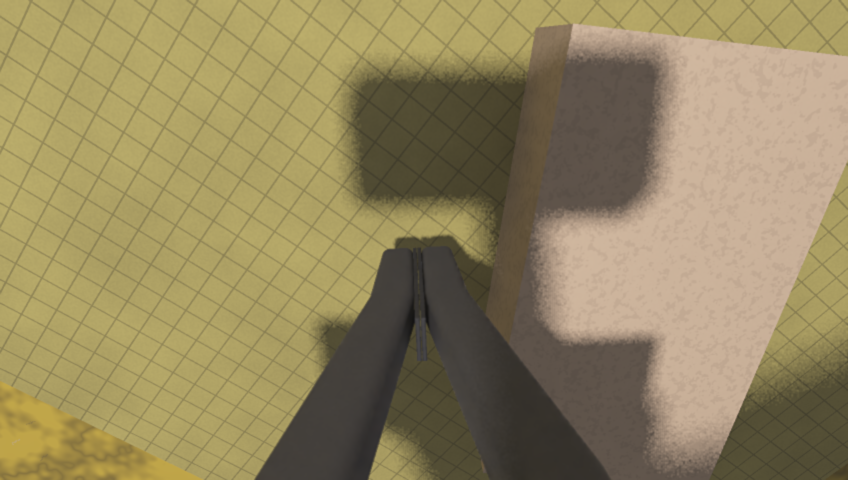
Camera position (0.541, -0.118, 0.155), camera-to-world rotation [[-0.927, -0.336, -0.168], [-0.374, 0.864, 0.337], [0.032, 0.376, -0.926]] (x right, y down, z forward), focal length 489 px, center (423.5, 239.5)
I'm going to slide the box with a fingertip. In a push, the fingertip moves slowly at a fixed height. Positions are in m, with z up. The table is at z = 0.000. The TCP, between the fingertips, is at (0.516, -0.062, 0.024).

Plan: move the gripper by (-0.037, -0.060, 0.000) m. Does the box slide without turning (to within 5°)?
No

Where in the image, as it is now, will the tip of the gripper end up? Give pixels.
(630, 117)

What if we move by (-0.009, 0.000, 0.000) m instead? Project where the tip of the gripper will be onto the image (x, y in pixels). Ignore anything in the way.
(445, 274)

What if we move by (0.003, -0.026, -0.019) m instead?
(436, 166)

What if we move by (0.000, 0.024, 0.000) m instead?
(388, 330)

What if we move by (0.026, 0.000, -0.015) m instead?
(338, 216)
